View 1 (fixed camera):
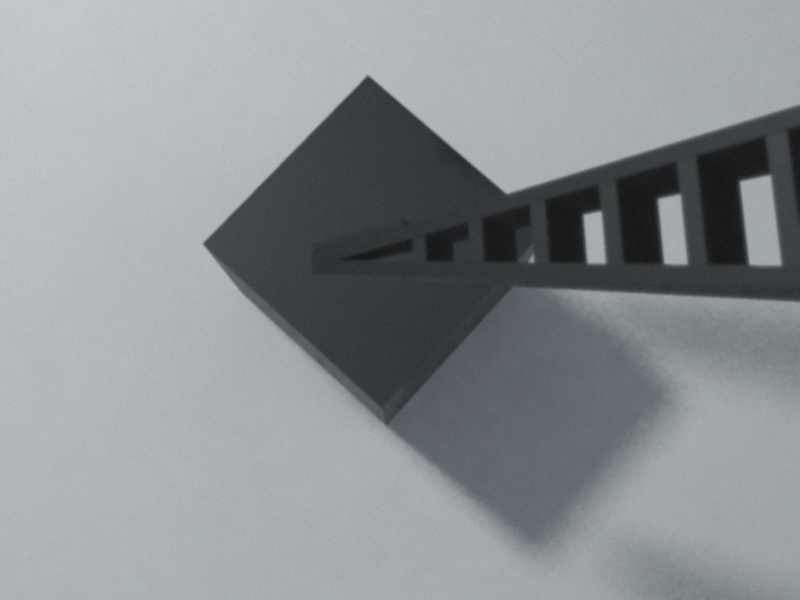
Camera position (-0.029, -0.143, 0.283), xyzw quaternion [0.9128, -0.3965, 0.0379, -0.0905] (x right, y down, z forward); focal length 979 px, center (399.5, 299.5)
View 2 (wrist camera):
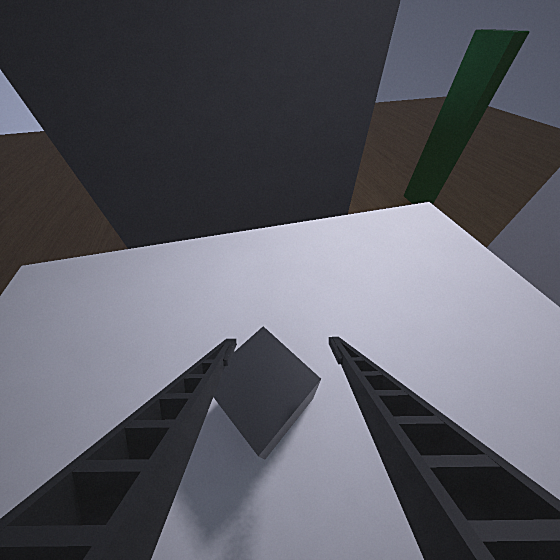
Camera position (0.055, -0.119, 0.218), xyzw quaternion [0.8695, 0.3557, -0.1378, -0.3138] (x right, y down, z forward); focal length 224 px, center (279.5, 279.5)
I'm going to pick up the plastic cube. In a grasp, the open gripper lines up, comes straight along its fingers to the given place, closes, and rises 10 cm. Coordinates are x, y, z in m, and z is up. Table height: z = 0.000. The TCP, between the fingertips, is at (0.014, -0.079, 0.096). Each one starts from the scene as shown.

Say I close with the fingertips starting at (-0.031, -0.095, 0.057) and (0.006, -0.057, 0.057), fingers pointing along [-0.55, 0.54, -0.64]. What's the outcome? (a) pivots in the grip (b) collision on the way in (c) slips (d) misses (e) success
c

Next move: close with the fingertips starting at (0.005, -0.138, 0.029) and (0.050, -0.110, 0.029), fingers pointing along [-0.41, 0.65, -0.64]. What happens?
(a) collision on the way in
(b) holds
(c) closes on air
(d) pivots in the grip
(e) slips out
e
